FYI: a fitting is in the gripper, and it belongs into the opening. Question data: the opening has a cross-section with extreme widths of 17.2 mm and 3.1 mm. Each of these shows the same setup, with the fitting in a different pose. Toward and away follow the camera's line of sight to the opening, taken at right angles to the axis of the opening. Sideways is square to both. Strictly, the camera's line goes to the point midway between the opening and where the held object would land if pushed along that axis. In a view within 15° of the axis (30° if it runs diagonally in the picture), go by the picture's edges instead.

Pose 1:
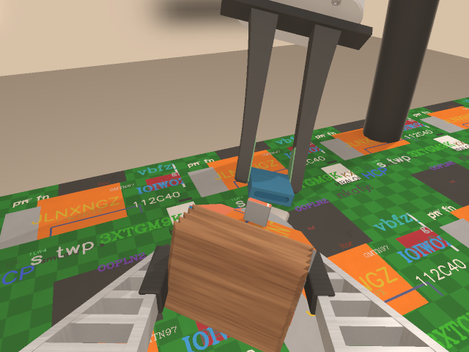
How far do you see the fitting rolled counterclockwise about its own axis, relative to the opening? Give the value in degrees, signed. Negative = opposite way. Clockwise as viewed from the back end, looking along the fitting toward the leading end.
+2
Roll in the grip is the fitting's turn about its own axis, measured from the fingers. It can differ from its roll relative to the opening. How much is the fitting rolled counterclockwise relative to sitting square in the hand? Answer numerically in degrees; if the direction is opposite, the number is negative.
-11
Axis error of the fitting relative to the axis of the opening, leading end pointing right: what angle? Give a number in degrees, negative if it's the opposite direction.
+17
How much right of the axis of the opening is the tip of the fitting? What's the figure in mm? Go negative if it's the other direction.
-1
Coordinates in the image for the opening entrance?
[271, 196]
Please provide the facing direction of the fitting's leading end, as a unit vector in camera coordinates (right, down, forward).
[0.33, -0.32, 0.89]
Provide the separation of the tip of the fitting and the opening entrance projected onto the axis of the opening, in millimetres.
8

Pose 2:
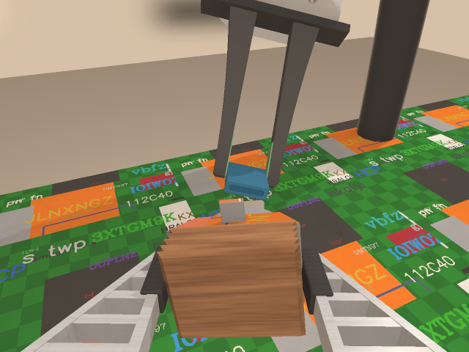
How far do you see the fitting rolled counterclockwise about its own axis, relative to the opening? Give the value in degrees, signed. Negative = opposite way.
+20
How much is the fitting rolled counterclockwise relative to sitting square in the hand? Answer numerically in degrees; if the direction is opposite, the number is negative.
+8
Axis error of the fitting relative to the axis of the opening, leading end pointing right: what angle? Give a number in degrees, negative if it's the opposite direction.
+5
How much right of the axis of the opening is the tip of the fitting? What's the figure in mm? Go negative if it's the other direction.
0
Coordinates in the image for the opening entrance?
[246, 190]
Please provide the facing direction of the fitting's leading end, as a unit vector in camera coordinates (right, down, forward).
[0.09, -0.39, 0.92]
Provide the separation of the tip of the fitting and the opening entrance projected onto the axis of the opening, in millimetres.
10

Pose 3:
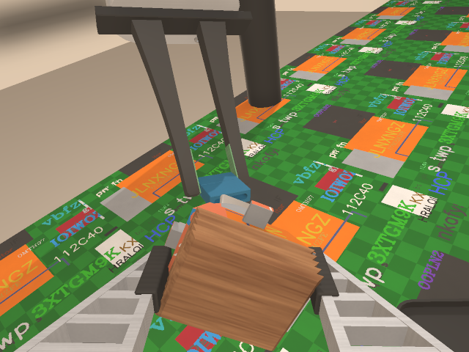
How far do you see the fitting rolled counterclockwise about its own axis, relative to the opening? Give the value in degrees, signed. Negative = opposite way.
-23
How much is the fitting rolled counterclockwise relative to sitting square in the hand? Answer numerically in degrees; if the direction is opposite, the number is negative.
-23
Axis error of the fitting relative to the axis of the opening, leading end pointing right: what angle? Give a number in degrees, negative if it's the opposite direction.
+20
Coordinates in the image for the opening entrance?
[231, 199]
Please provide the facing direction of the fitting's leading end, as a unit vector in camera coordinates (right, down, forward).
[0.01, -0.41, 0.91]
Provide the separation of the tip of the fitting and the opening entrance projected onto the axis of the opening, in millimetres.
8

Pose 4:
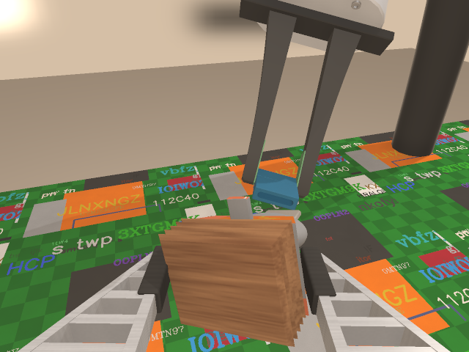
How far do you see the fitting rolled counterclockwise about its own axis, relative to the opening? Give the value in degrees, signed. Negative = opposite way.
+27
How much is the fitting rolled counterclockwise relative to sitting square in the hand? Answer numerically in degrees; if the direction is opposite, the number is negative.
+12
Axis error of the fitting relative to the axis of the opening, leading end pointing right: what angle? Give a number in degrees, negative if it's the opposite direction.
+20
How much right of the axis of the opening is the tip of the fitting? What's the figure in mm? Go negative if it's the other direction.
+4
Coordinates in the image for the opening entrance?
[275, 198]
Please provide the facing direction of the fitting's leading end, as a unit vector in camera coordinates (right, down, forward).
[0.44, -0.29, 0.85]
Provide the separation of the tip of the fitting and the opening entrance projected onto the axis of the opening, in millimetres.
7

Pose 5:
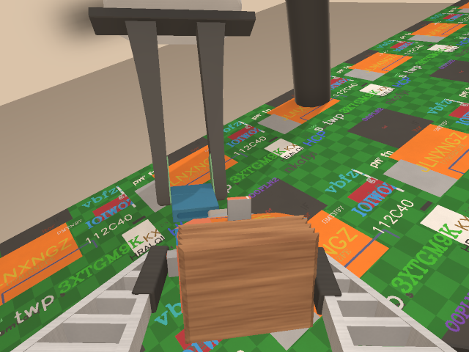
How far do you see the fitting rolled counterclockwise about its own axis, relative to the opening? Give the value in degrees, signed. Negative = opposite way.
0
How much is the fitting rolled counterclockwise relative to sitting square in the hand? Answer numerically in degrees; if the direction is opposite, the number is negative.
+1
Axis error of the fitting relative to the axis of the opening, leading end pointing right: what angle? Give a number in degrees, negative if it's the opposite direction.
+2
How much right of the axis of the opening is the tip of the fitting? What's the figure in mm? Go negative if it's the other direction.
+13
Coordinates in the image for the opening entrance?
[196, 214]
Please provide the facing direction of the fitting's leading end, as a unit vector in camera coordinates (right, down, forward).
[-0.16, -0.29, 0.94]
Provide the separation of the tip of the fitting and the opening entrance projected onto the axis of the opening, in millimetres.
1

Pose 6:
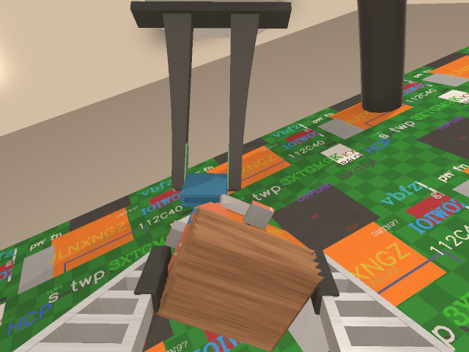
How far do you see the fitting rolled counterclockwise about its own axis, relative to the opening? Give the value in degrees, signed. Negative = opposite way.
-24
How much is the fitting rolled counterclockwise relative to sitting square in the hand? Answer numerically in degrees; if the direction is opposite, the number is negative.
-24
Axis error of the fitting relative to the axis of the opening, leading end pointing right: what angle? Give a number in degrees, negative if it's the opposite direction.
0
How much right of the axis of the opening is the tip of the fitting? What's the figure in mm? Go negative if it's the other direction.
+16
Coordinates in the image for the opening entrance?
[203, 200]
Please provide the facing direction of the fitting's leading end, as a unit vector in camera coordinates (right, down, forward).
[0.01, -0.41, 0.91]
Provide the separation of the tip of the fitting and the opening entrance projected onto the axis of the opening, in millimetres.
0

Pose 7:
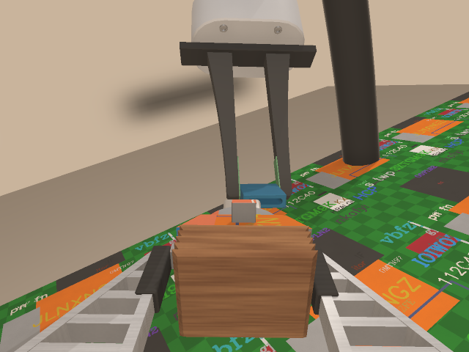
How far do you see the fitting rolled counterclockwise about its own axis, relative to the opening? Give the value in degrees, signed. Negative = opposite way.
+1
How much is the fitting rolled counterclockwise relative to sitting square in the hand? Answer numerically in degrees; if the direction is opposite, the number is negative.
0
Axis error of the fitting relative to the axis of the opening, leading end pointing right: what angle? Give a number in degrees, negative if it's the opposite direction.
+10
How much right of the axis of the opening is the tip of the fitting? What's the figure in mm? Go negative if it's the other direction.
-10
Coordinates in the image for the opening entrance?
[265, 201]
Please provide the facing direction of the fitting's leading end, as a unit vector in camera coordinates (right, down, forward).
[0.01, -0.41, 0.91]
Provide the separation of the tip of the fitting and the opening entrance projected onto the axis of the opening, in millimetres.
8

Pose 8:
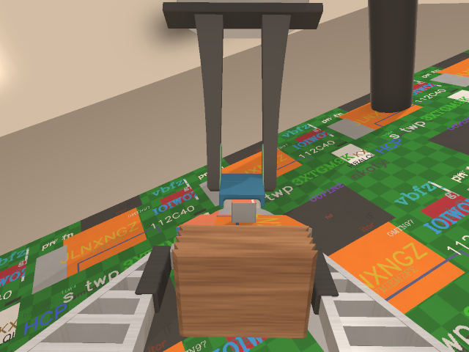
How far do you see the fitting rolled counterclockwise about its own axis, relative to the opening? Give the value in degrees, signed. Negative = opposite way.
0
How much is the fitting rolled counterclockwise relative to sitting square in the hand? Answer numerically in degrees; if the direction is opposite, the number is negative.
0
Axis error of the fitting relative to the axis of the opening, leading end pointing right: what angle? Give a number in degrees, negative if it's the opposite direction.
0
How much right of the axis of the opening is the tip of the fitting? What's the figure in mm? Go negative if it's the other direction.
0
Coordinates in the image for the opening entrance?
[242, 200]
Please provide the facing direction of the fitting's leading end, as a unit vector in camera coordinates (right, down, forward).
[0.01, -0.41, 0.91]
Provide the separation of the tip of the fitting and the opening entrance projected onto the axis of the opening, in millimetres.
1
